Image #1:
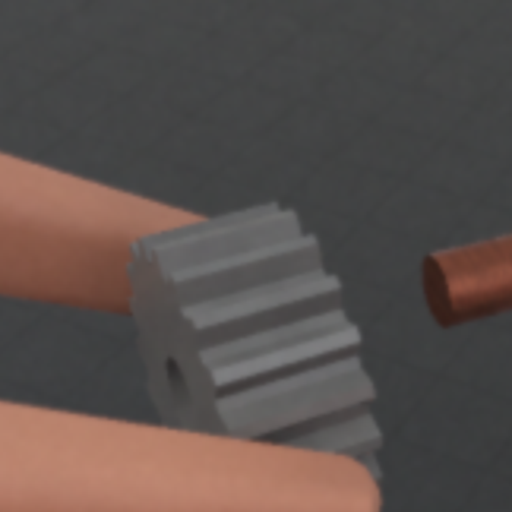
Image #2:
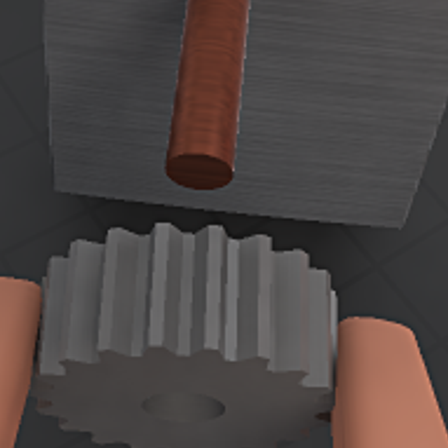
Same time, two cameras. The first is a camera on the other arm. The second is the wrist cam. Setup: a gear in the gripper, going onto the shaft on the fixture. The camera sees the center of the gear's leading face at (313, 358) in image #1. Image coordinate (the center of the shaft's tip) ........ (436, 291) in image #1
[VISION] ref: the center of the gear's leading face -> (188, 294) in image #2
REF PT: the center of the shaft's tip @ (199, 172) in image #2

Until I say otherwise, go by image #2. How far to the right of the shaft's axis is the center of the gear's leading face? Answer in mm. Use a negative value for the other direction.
+0.3
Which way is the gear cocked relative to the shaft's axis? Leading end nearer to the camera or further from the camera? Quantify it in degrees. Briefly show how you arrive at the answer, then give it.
If it were straight, the gear would be seen about 63° from end-on
It's seen about 64° from end-on
Its rear end leans 64 - 63 = 1° further from the camera, so its leading end points nearer to the camera
So: 1° nearer
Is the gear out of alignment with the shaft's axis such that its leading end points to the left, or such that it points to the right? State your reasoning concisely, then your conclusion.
Leading end at (188, 294)
10 mm back along its center line: (183, 400)
If it were straight, that would be at (177, 399)
The difference has a component of 6.7 px to the right
At about 12.33 px/mm, that's 6.7 / 12.33 = 0.5 mm
Its rear end leans asin(0.5 / 10) = 3° that way, so its leading end points to the left
So: Left
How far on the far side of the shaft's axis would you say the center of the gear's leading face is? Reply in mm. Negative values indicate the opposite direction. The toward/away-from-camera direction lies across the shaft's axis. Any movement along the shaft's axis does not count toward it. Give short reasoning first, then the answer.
Image #2: leading end at (188, 294), shaft at (199, 172)
Image #1: leading end at (313, 358), shaft at (436, 291)
Let g be the gap along the axis, d the offset away from image #2's camera, and s the offset to the right in image #2
s ≈ 0.3 mm
In image #2 it looks 10.6 mm out along the axis: 0.85 g + 0.53 d = 10.6
In image #1 it looks 2.7 mm across the axis (down is positive): 0.77 d + 0.64 s = 2.7
Solving: g = 10.4 mm, d = 3.3 mm
So: +3.3
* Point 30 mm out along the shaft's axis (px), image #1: (51, 389)
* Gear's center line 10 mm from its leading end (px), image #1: (190, 396)
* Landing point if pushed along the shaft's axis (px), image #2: (199, 191)
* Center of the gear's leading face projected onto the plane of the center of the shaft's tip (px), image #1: (436, 325)
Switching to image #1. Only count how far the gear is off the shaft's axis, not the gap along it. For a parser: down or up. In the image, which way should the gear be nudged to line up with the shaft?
up
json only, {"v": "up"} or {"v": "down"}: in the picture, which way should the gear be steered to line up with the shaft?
{"v": "up"}
